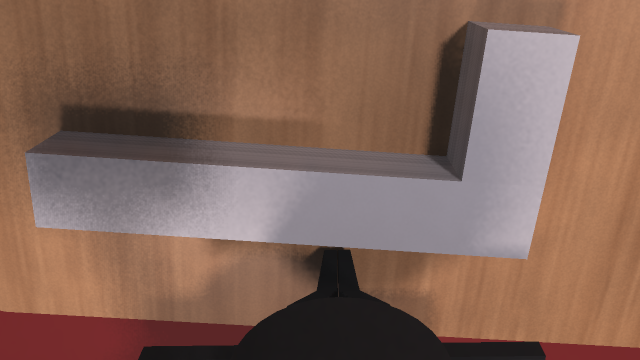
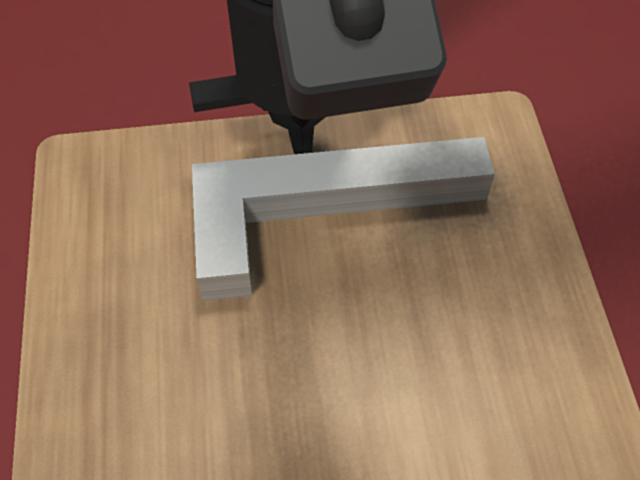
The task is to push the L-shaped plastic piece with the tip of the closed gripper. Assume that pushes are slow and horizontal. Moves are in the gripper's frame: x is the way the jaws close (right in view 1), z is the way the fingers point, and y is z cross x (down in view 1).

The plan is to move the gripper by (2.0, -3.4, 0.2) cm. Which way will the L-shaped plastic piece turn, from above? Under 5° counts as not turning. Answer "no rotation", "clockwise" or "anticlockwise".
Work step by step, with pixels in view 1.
The push goes from (337, 270) to (400, 172).
In view 1, it goes mostly up.
The center of mass is at (332, 174). Projected to the push's height, it's at (332, 167).
The push's line passes right of the center of mass.
Pushing up, right of the center of mass, turns it counterclockwise.
Answer: anticlockwise
